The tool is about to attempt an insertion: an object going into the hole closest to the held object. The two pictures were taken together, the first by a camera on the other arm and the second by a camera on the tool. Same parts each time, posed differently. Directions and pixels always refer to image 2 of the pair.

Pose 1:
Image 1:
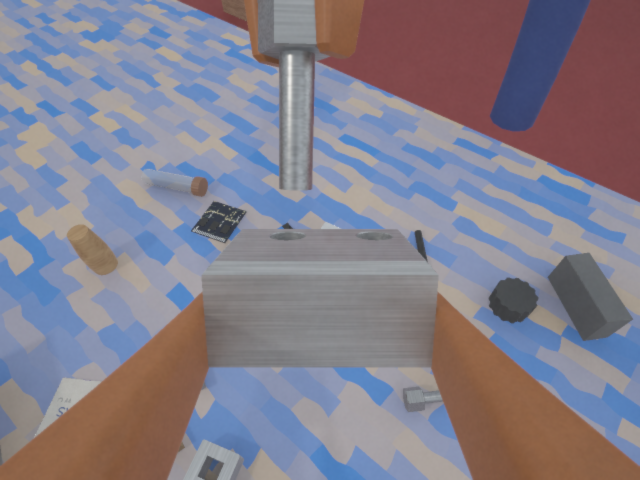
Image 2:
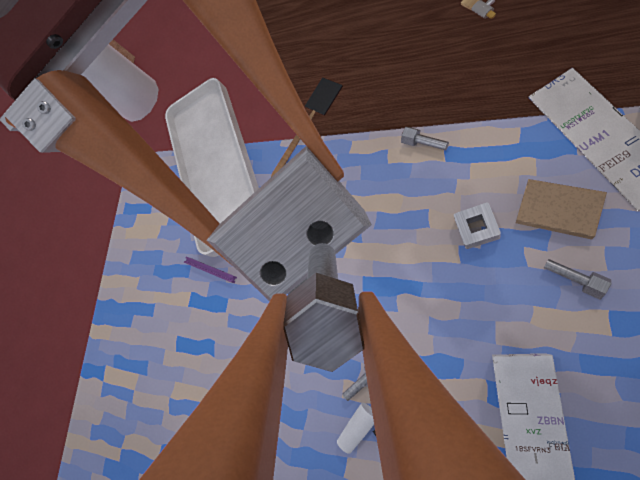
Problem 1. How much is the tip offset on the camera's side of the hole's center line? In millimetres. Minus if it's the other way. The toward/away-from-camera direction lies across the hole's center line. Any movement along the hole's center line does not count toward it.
-3.5
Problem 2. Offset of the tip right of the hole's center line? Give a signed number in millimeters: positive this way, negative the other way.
0.3

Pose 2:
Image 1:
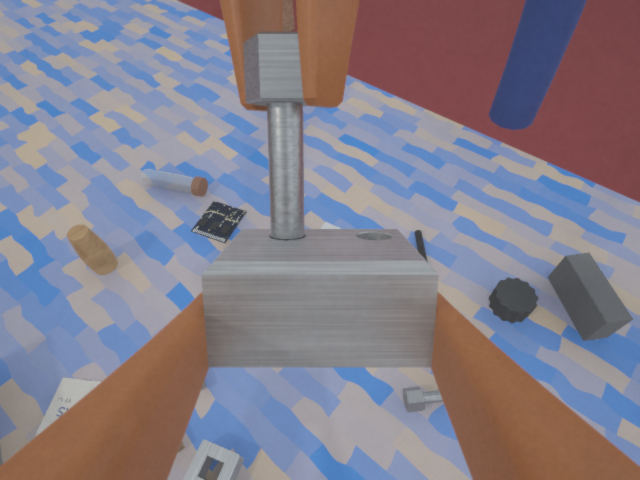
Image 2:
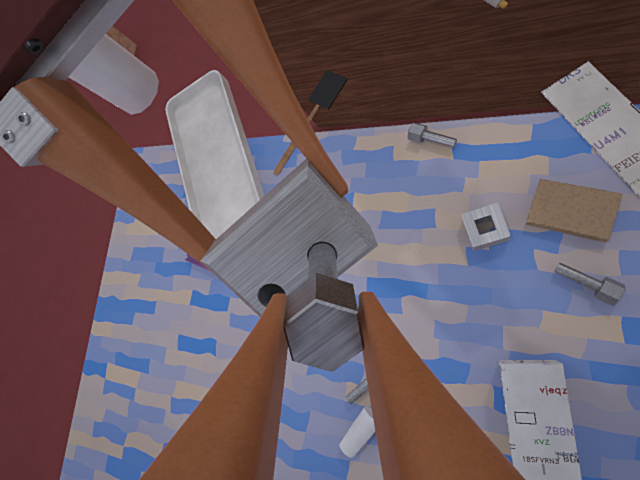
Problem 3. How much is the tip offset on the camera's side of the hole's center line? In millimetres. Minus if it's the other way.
0.0
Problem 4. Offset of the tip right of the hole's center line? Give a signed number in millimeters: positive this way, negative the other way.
0.0

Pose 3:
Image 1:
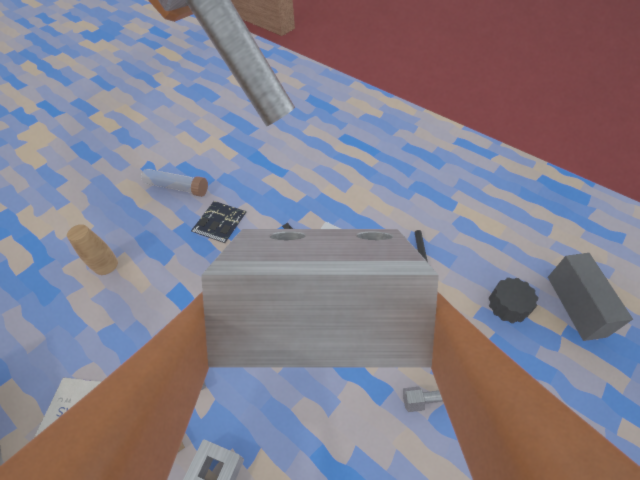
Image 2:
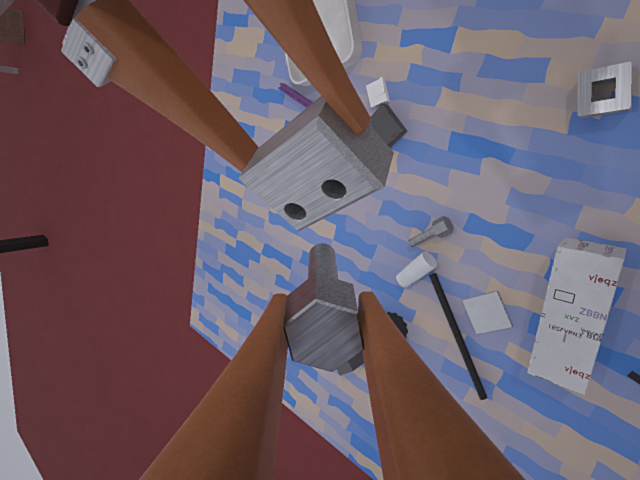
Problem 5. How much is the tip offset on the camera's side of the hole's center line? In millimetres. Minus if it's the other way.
-0.9
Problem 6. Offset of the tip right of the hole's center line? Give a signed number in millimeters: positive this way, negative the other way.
4.2

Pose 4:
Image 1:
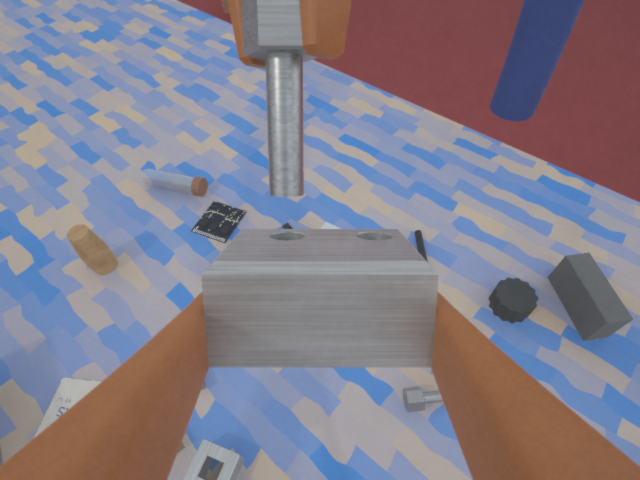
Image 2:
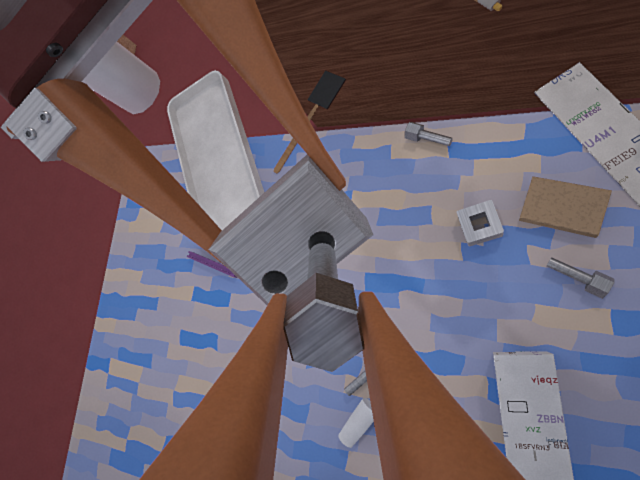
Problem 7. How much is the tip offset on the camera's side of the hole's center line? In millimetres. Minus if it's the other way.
0.0
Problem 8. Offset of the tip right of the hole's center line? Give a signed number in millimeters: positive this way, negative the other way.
0.0
